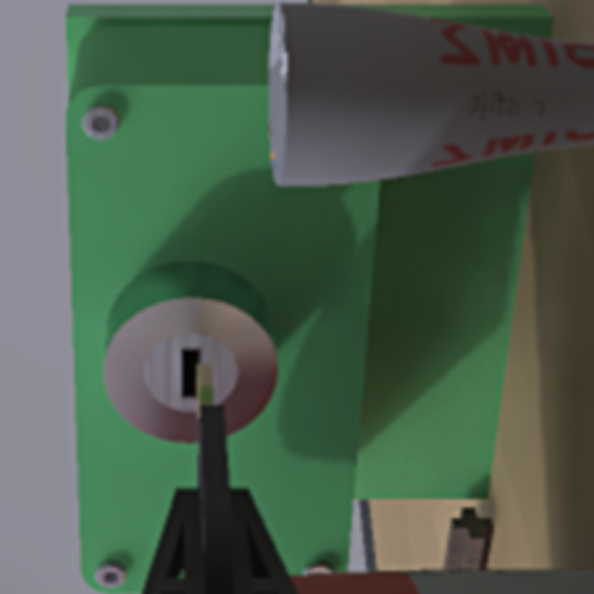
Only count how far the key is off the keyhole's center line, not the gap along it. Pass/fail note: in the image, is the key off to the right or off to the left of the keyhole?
Off to the right
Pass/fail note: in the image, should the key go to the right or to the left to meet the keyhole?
To the left
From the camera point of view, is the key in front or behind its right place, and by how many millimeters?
In front, 2.4 mm
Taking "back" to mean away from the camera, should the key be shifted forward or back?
back
